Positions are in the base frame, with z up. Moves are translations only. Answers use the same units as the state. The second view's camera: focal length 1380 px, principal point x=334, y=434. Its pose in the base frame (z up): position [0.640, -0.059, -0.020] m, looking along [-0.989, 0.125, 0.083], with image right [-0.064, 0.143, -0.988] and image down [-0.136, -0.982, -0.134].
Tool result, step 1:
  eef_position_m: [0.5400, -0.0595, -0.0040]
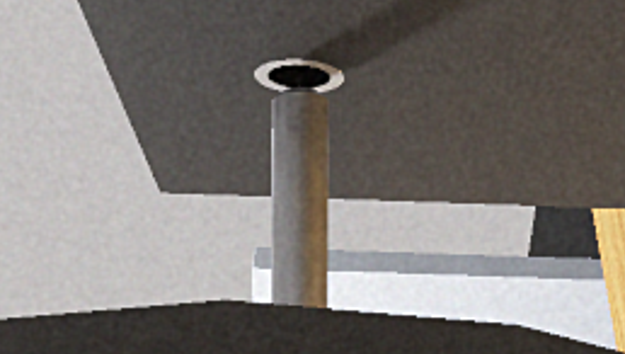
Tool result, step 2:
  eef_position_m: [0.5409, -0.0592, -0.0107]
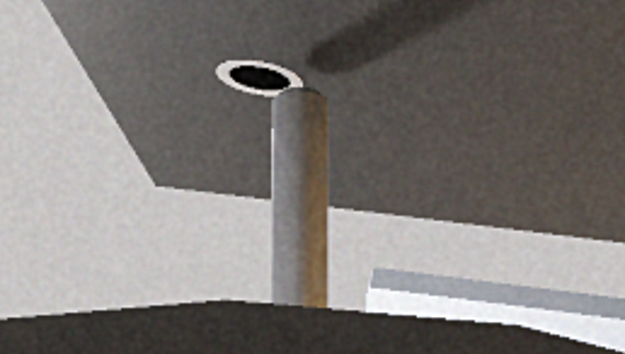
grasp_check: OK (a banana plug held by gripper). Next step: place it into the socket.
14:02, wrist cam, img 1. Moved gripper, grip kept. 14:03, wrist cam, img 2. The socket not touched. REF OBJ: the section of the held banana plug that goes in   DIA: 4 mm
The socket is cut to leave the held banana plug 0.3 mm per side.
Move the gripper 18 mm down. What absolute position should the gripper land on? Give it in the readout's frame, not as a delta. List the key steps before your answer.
Now at [0.5409, -0.0592, -0.0107]
Move by [0.0000, 0.0000, -0.0180]
x: 0.5409 + 0.0000 = 0.5409
y: -0.0592 + 0.0000 = -0.0592
z: -0.0107 - 0.0180 = -0.0287
Final answer: [0.5409, -0.0592, -0.0287]
